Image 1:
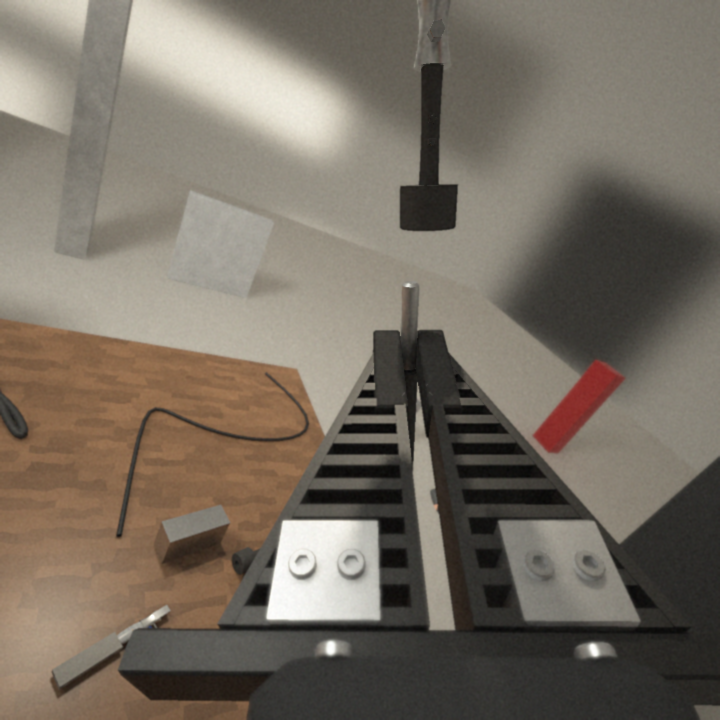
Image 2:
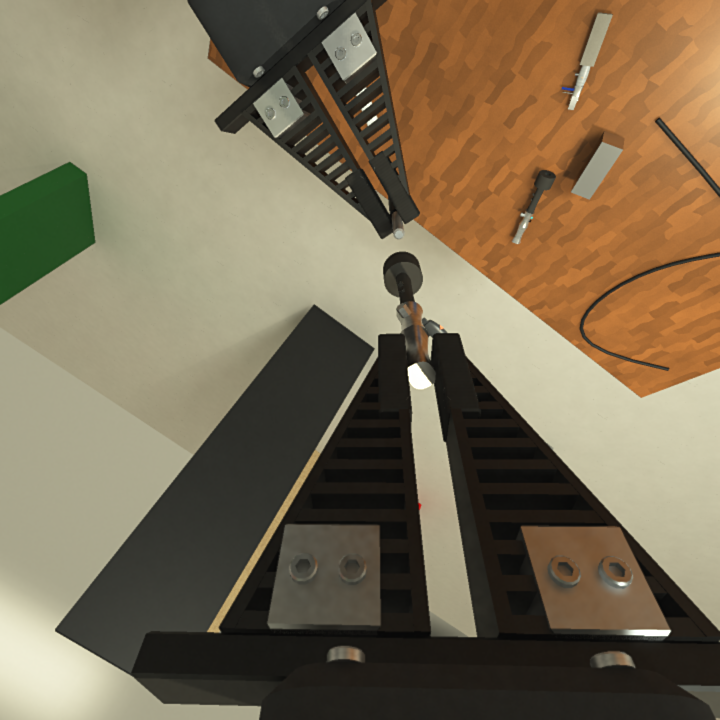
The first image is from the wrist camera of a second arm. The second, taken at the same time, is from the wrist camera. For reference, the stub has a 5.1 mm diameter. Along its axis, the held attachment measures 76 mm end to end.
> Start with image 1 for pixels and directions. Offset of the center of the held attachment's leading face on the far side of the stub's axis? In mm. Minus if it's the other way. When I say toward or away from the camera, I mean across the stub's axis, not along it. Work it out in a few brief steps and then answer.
Image 1: leading end at [427, 228], stub at [410, 282]
Image 2: leading end at [401, 268], stub at [399, 234]
Let g be the gap along the axis, d the offset away from image 1's camera, and s the offset to the right in image 1
s ≈ 4.0 mm
In image 1 it looks 15.5 mm out along the axis: 0.97 g + 0.24 d = 15.5
In image 2 it looks 14.4 mm out along the axis: 0.33 g + 0.9 d + 0.27 s = 14.4
Solving: g = 13.5 mm, d = 9.8 mm
=> 9.8
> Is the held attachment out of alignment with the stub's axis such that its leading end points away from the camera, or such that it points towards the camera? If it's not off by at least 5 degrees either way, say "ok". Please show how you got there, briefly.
If it were straight, the held attachment would be seen about 83° from end-on
It's seen about 84° from end-on
Its back end leans 84 - 83 = 1° away from the camera, so its leading end points towards the camera
=> ok
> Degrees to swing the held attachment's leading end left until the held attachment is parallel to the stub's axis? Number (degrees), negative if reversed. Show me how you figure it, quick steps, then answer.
Leading end at [427, 228]
50 mm back along its center line: [433, 13]
If it were straight, that would be at [438, 12]
The difference has a component of 4.7 px left
At about 4.21 px/mm, that's 4.7 / 4.21 = 1.1 mm
Its back end leans asin(1.1 / 50) = 1° that way, so its leading end points right
=> 1
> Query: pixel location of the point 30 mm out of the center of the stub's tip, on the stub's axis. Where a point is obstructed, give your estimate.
[415, 165]
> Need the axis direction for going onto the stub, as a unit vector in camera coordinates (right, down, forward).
[0.01, 0.91, 0.41]
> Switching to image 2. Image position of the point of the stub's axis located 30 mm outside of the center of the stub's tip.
[402, 260]
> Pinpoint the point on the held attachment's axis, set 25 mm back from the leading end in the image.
[406, 295]
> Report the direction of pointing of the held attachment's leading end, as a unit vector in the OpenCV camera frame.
[0.00, -0.58, 0.81]
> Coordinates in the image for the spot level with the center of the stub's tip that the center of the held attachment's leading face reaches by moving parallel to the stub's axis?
[399, 256]
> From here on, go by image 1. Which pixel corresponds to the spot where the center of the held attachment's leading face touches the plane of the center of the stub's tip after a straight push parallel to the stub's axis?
[424, 274]
